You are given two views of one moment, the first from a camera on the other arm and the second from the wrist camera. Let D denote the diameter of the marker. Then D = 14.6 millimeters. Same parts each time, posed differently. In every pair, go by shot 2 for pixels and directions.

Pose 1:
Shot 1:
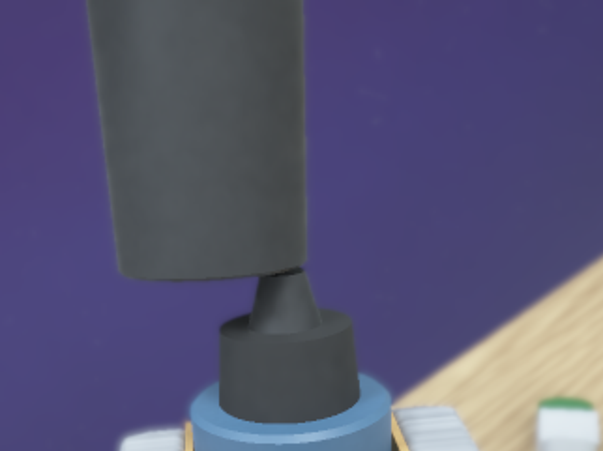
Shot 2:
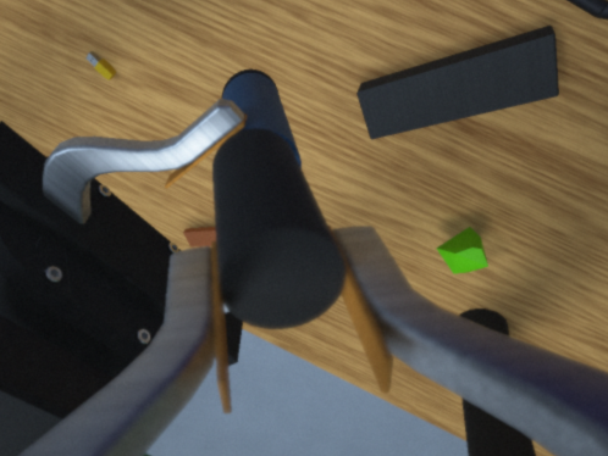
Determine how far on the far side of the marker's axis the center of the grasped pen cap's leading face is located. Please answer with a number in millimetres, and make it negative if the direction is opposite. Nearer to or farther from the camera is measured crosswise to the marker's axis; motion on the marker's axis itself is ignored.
-6.8
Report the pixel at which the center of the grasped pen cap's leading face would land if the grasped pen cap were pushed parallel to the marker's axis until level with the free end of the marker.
(253, 167)

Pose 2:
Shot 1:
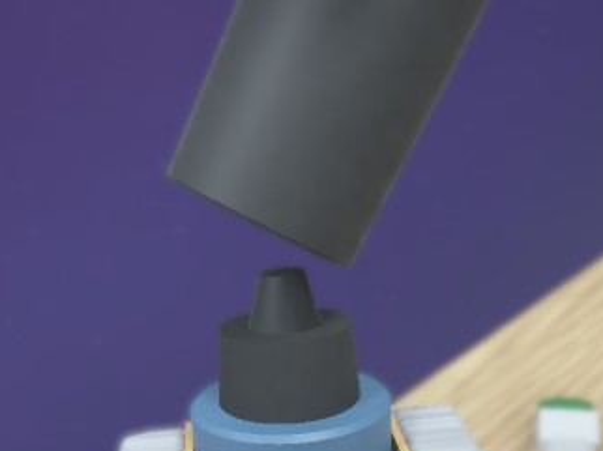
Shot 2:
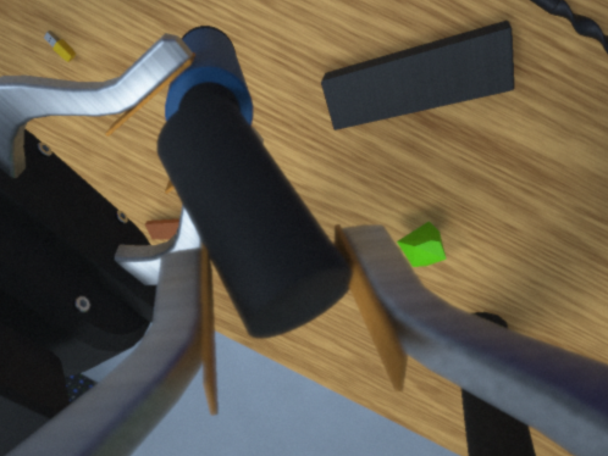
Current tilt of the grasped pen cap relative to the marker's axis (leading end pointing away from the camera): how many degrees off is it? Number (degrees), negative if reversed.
-23
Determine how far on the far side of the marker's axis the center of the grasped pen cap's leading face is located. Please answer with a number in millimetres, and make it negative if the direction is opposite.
-0.8
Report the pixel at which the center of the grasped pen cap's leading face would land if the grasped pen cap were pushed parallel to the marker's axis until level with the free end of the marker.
(200, 129)

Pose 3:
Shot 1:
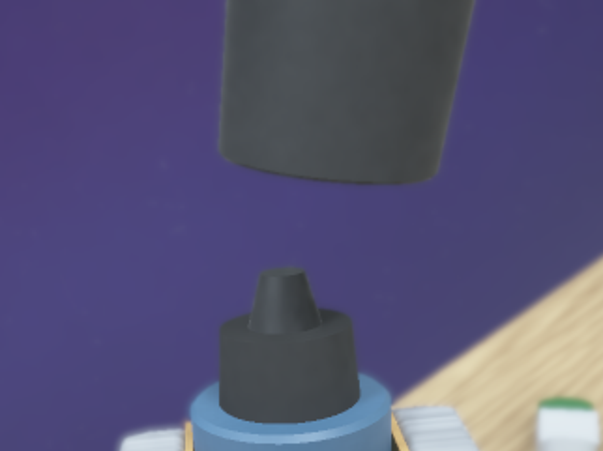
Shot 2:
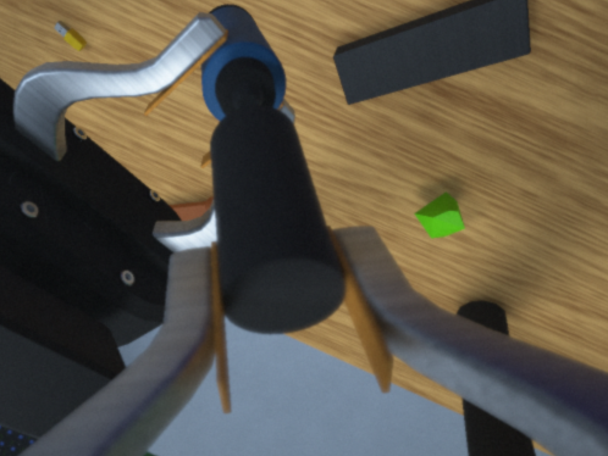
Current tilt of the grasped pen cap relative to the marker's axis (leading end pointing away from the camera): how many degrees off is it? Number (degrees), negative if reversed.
-11
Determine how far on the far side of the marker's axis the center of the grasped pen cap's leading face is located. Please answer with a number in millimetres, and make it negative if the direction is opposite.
+5.1
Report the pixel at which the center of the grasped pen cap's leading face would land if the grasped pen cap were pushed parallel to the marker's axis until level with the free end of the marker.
(249, 128)

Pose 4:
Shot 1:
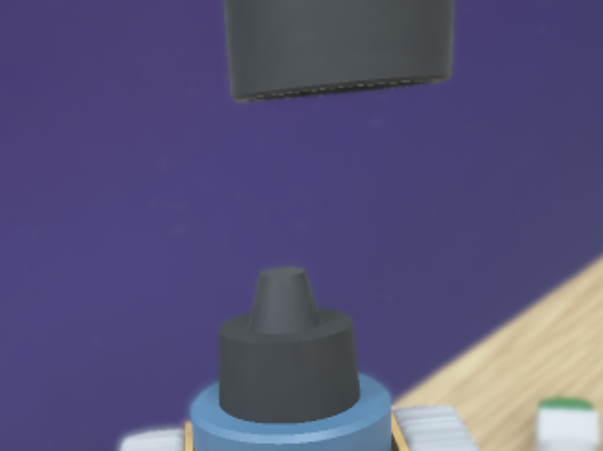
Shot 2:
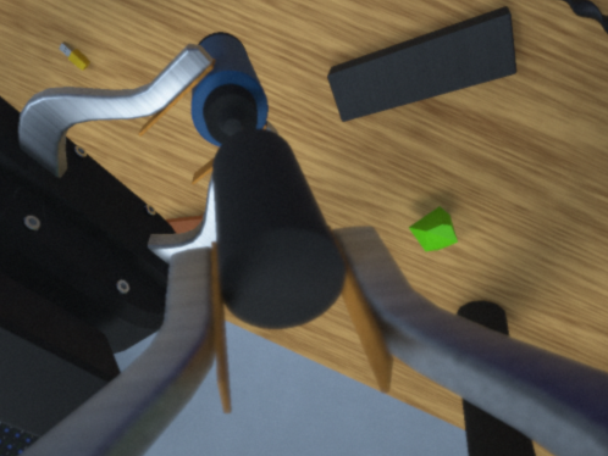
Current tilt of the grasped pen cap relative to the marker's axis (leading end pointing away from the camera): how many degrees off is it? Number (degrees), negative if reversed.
0
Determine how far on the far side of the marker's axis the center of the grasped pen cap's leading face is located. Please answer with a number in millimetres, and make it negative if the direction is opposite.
+5.1
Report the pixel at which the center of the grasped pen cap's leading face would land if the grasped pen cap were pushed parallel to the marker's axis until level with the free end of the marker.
(247, 144)
